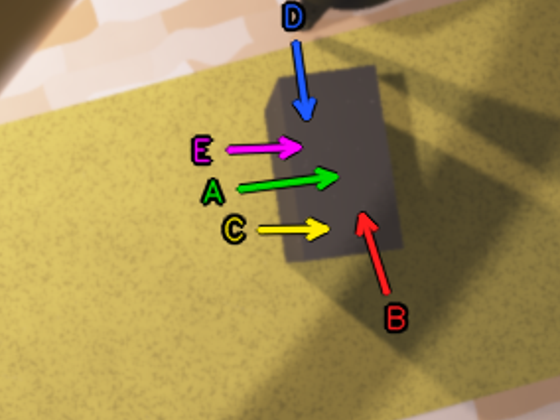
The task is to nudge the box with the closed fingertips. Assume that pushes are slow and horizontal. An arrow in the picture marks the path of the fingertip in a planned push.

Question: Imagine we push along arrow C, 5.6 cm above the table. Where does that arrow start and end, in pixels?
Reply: From (260, 230) to (325, 229)

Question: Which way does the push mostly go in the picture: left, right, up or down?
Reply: right

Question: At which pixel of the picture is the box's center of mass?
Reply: (326, 172)

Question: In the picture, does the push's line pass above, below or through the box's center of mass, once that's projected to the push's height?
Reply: Below it

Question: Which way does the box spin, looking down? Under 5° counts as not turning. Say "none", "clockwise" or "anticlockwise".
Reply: anticlockwise
